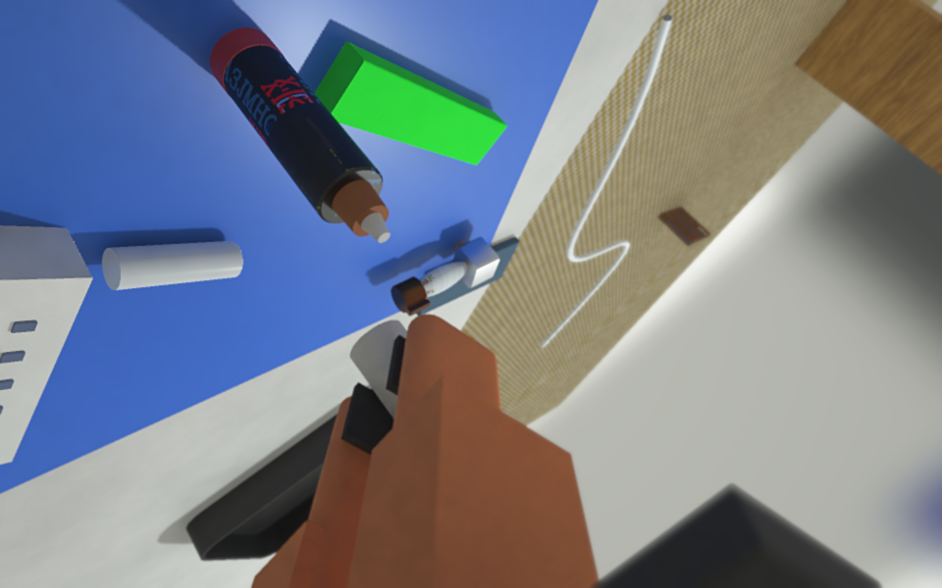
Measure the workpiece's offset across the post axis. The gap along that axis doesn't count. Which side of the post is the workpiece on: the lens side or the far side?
the far side

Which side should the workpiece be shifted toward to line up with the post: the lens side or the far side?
the lens side

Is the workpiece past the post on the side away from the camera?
Yes

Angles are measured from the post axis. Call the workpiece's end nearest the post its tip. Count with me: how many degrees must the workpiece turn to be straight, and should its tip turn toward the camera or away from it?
2 degrees, away from the camera.

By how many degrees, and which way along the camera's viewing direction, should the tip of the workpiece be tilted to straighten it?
2° away from the camera

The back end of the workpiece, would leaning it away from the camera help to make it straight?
No

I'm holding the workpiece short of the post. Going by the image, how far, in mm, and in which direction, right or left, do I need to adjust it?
15 mm, right
